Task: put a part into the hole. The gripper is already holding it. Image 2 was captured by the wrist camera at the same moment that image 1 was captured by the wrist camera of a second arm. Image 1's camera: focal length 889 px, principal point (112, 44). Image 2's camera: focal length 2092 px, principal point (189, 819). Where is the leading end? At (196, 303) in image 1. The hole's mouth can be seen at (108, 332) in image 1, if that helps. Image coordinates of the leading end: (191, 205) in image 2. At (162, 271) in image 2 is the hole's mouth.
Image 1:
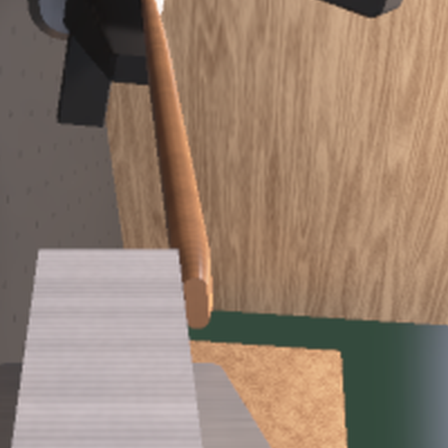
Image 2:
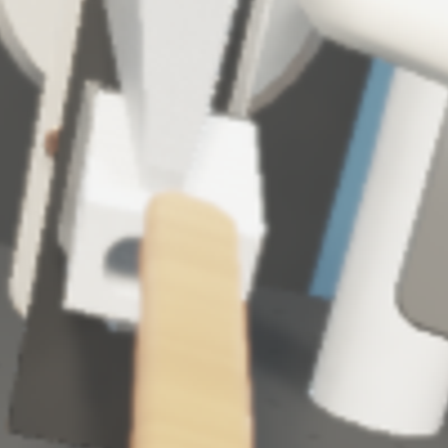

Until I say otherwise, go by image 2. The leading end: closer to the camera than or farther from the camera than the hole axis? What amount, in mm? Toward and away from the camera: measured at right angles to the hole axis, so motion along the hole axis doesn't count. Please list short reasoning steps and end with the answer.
Image 2: leading end at (191, 205), hole at (162, 271)
Image 1: leading end at (196, 303), hole at (108, 332)
Let g be the gap along the axis, d the offset away from image 2's camera, and s the offset to the right in image 2
s ≈ 2.9 mm
In image 2 it looks -6.5 mm out along the axis: 0.35 g + 0.94 d - 0.02 s = -6.5
In image 1 it looks 2.7 mm out along the axis: 0.62 g + 0.15 d + 0.77 s = 2.7
Solving: g = 2.6 mm, d = -7.8 mm
So: 7.8 mm closer
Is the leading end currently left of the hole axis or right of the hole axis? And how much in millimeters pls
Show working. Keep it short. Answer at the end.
Leading end at (191, 205), hole at (162, 271)
Gap along the axis ≈ 2.7 mm
Pushed straight in, it lands at (191, 196)
Its miss has a component of 28.3 px right
Scale that way ≈ 9.79 px/mm
Offset = 28.3 / 9.79 = 2.9 mm
So: 2.9 mm right
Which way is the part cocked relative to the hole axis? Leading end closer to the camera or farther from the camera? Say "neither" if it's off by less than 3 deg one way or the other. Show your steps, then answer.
Leading end at (191, 205)
50 mm back along its center line: (192, 421)
If it were straight, that would be at (193, 415)
The difference has a component of 6.3 px farther from the camera
At about 11.51 px/mm, that's 6.3 / 11.51 = 0.5 mm
Its tail end leans asin(0.5 / 50) = 1° that way, so its leading end points closer to the camera
So: neither
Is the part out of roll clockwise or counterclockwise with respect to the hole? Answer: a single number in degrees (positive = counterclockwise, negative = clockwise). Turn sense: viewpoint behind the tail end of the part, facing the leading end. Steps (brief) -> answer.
Across its leading end, its midline runs from (163, 197) to (218, 214)
Matched to the hole, that would run from (163, 199) to (219, 211)
So it's rolled about 5° clockwise
So: -5
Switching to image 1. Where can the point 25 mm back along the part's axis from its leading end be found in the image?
(175, 174)
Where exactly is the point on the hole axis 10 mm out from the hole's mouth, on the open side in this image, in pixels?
(108, 269)
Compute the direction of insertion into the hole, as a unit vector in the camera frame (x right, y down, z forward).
[0.00, 0.35, -0.94]
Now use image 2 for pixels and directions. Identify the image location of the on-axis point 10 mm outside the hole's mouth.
(161, 308)
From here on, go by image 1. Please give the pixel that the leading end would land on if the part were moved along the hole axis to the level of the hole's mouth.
(199, 321)
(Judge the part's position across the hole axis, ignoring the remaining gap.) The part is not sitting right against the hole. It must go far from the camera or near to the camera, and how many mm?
Far from the camera, by 0.7 mm.
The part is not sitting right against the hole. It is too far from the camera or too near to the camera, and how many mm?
Too near to the camera, by 0.7 mm.
